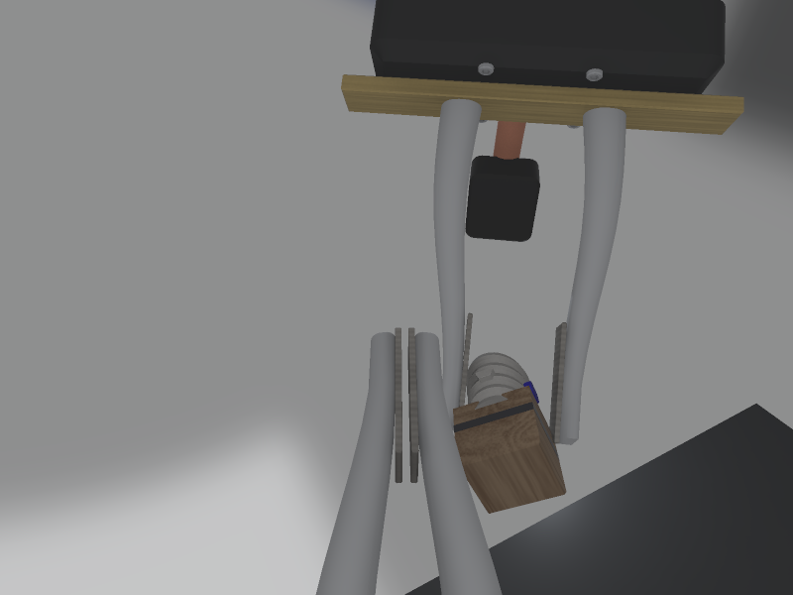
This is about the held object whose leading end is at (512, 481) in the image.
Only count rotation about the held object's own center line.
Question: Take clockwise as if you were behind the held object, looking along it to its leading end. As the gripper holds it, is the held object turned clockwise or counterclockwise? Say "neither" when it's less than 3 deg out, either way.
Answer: clockwise
